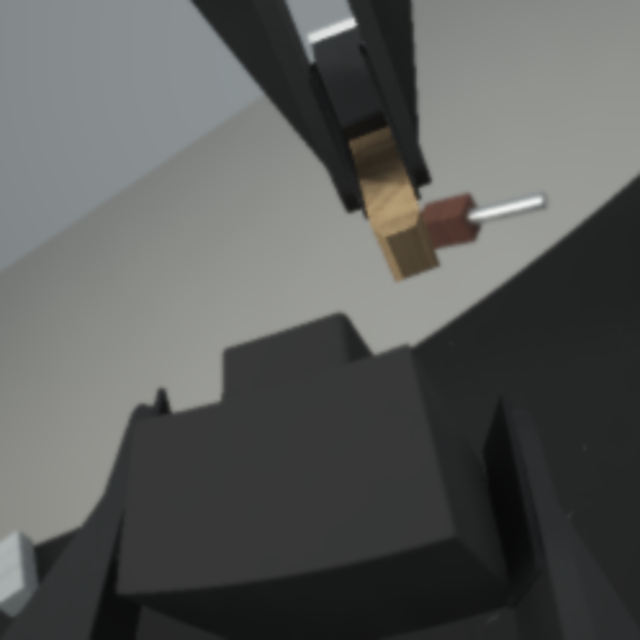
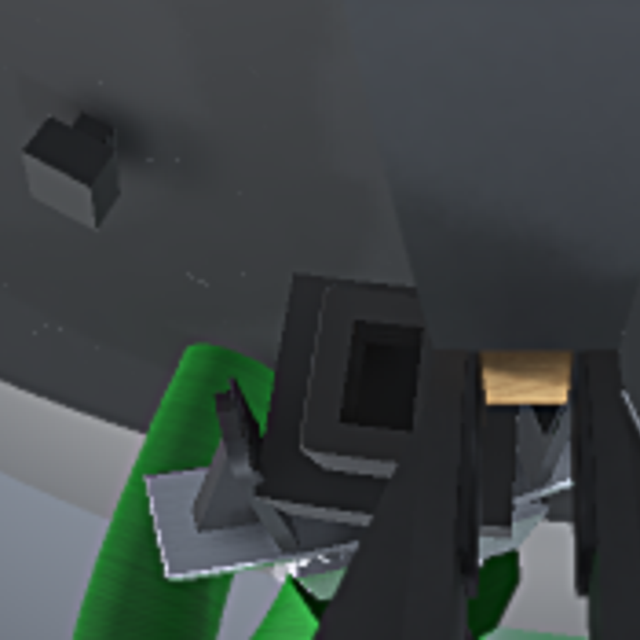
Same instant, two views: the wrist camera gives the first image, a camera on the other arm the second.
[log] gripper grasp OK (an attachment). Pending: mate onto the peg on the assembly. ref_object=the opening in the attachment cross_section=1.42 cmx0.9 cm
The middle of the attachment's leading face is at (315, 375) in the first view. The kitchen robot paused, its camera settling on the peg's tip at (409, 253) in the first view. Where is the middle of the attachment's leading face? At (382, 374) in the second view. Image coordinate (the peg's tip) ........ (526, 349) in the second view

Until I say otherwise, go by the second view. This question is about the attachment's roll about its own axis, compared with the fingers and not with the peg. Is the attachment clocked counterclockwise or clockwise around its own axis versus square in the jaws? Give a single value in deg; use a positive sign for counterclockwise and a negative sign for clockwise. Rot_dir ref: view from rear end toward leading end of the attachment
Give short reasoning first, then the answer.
Across its leading end, its midline runs from (311, 365) to (454, 381)
Square in the fingers, that would run from (312, 392) to (451, 355)
So it's rolled about 23° counterclockwise
So: +23
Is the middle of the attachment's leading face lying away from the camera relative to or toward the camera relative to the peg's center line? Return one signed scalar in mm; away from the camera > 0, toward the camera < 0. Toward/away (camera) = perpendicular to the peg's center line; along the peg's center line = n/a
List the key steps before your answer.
The second view: leading end at (382, 374), peg at (526, 349)
The first view: leading end at (315, 375), peg at (409, 253)
Let g be the gap along the axis, d the offset away from the second view's camera, and s the offset to the right in the second view
s ≈ -16.8 mm
In the second view it looks 3.8 mm out along the axis: 0.3 g - 0.92 d - 0.26 s = 3.8
In the first view it looks 13.2 mm out along the axis: 0.68 g + 0.72 d + 0.15 s = 13.2
Solving: g = 16.7 mm, d = 6.1 mm
So: +6.1
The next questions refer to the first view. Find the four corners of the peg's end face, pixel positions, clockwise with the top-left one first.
(385, 236), (415, 225), (432, 269), (403, 279)
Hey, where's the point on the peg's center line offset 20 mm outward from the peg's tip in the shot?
(438, 348)
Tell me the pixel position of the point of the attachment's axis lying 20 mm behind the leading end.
(329, 498)
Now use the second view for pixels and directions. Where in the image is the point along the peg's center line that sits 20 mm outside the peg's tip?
(526, 395)
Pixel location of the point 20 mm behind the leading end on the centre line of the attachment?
(398, 407)
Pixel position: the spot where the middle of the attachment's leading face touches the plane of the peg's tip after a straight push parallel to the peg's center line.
(361, 333)
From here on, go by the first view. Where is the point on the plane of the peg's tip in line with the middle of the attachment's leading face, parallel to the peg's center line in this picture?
(306, 295)
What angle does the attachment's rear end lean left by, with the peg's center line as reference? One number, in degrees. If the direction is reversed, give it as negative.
+1
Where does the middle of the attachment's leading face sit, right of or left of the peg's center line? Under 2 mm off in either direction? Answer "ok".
Left
